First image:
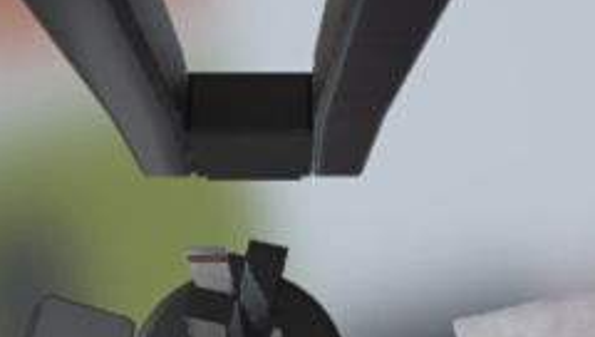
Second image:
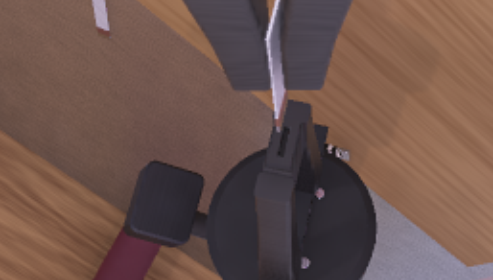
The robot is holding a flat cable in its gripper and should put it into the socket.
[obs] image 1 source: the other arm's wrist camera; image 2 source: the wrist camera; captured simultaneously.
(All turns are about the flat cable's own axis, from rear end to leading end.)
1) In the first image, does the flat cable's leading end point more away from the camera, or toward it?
Toward
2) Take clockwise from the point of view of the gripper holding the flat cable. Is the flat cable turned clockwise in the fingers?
Yes
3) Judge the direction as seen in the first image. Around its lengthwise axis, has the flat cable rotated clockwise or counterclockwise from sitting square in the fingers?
Counterclockwise
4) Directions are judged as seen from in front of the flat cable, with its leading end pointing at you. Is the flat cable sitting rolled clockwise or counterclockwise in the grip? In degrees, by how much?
Counterclockwise, 13°
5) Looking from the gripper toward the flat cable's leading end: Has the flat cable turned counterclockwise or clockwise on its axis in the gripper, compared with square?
Clockwise
